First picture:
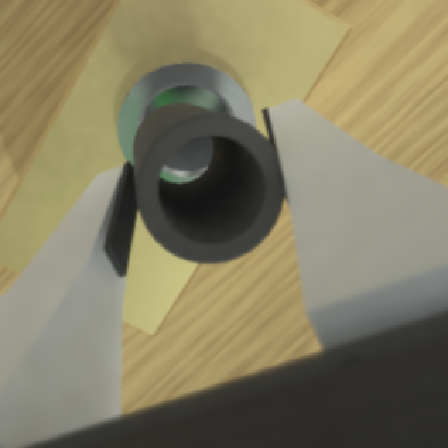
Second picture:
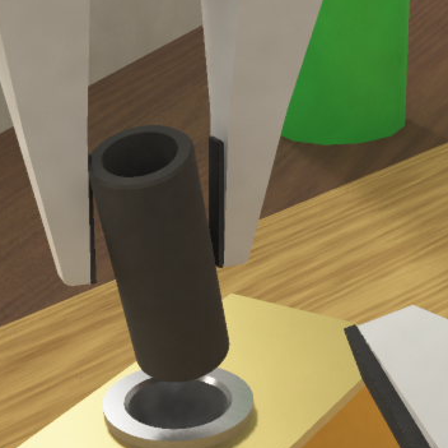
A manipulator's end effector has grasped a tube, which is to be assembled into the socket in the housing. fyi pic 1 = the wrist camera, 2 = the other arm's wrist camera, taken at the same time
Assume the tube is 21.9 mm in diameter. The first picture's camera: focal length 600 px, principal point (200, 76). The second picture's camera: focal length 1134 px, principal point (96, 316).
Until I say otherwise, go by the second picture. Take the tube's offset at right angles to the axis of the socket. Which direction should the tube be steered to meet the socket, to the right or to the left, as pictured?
It should be steered to the left.

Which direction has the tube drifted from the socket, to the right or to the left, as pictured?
It has drifted to the right.

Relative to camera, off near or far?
Near

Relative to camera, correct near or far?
Far

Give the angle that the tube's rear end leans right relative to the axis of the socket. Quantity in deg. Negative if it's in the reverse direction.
-6.8

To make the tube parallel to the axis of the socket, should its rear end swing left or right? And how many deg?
right, 6.8 degrees

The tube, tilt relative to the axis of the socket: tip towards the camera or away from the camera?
away

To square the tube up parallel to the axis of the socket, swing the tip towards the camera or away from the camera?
towards
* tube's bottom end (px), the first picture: (179, 149)
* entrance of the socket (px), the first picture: (187, 130)
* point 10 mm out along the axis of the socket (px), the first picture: (187, 144)
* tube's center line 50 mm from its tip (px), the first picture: (208, 185)
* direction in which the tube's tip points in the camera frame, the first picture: [-0.12, 0.01, 0.99]
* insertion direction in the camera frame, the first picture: [-0.03, -0.25, 0.97]
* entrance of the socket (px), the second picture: (177, 399)
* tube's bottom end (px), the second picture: (182, 348)
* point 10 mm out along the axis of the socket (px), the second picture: (175, 362)
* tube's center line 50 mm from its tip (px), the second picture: (143, 170)
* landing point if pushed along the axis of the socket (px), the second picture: (185, 400)
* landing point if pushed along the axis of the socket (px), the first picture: (179, 128)
